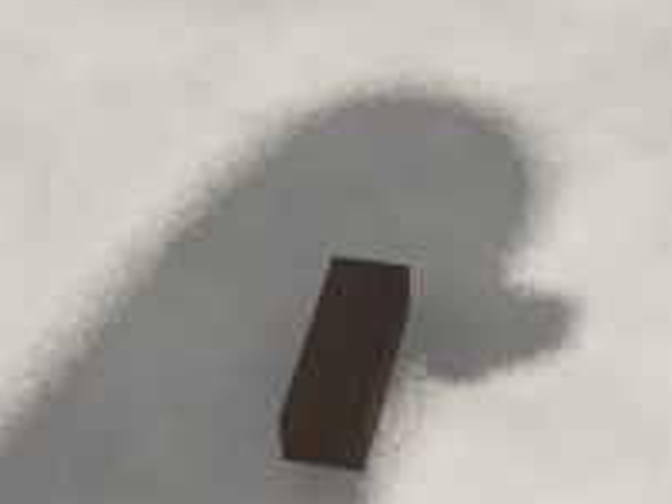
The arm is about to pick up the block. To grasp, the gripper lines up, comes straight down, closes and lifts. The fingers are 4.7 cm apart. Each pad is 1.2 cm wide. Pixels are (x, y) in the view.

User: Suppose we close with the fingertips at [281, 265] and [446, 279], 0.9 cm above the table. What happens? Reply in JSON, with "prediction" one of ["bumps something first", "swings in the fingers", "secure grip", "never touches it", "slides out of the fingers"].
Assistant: {"prediction": "secure grip"}
